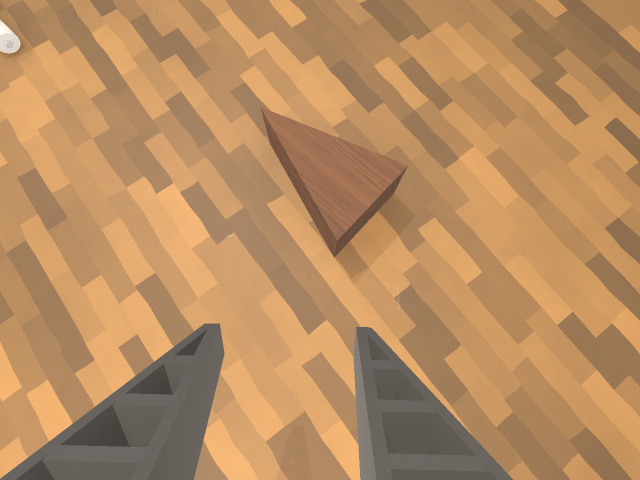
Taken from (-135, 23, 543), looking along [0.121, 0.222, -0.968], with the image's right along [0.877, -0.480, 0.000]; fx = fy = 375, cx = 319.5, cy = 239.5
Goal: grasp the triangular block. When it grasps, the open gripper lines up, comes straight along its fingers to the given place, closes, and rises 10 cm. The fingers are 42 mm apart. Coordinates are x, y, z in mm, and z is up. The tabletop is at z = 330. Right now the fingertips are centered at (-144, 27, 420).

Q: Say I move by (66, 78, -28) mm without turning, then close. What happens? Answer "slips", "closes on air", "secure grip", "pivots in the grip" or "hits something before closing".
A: closes on air
